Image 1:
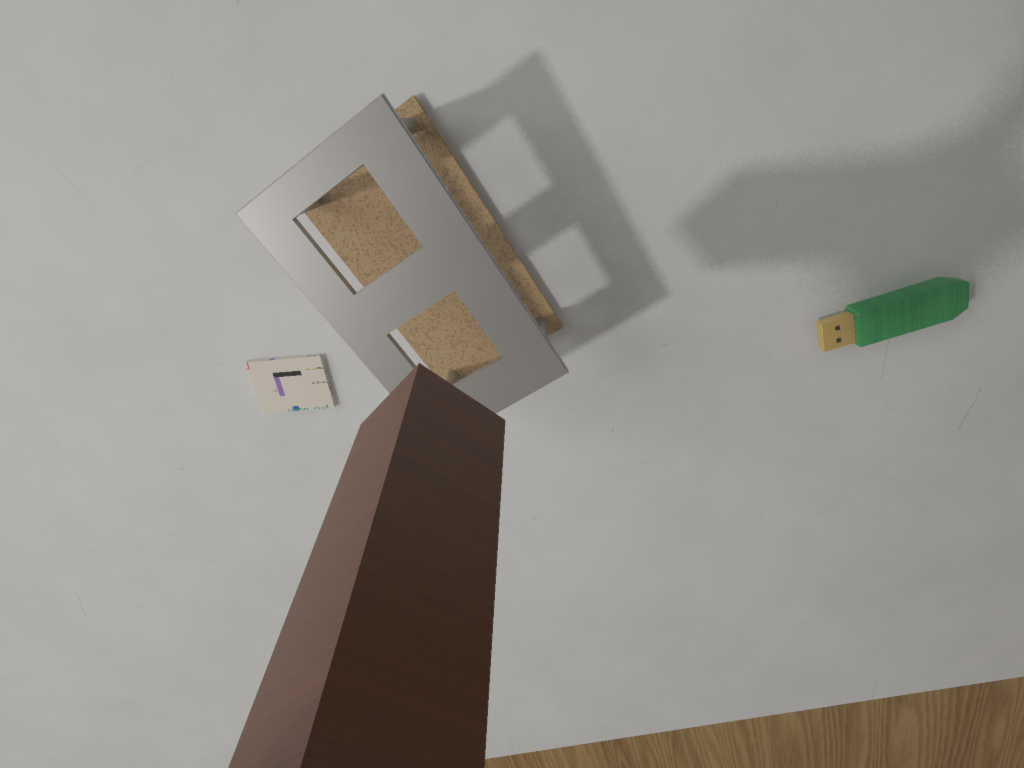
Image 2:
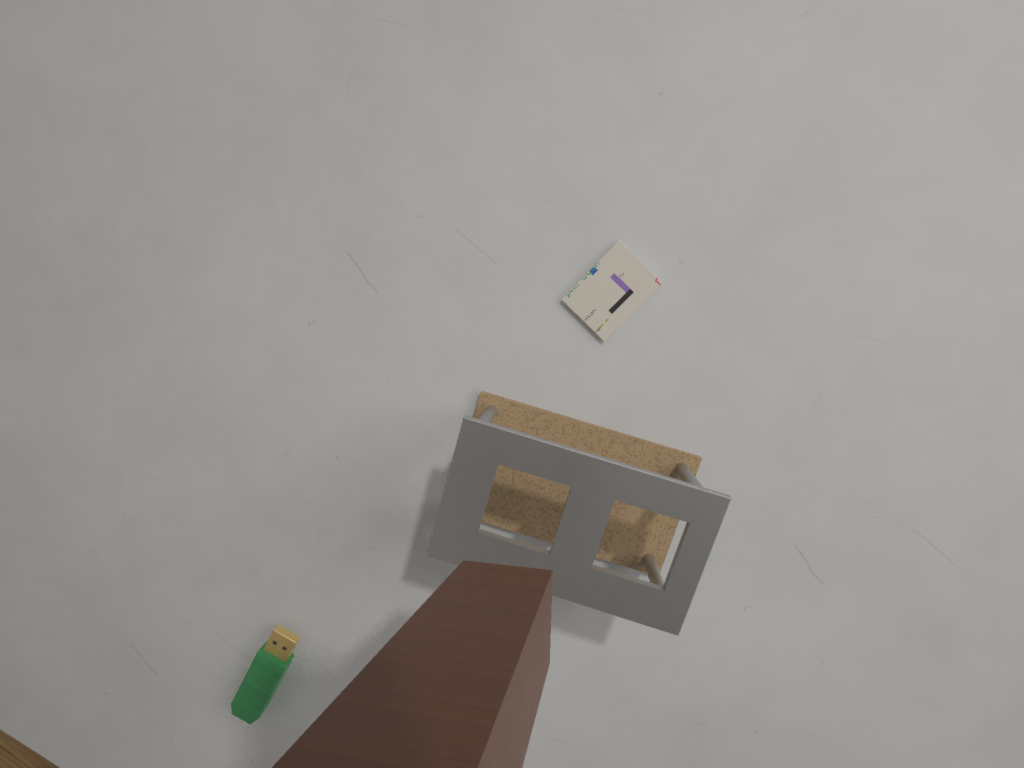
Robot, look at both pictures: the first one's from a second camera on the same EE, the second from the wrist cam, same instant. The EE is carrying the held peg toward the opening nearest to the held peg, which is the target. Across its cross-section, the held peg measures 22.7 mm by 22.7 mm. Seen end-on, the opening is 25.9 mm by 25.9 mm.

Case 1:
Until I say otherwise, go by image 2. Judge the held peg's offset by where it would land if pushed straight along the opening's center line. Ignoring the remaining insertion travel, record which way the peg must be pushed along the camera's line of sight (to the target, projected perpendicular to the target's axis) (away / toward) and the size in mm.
Toward, 5 mm
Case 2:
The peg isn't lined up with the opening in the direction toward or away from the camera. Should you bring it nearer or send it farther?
Nearer
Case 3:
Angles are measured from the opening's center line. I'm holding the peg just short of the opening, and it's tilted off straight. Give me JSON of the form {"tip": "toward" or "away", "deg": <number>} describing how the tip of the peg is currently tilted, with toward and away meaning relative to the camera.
{"tip": "away", "deg": 8}
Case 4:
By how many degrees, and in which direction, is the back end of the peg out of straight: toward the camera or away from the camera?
8°, toward the camera
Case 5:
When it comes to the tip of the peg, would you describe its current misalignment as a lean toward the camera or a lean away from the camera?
Away
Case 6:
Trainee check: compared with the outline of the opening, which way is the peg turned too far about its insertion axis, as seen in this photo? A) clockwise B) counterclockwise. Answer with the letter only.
B
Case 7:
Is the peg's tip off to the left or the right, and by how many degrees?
The right, 8°
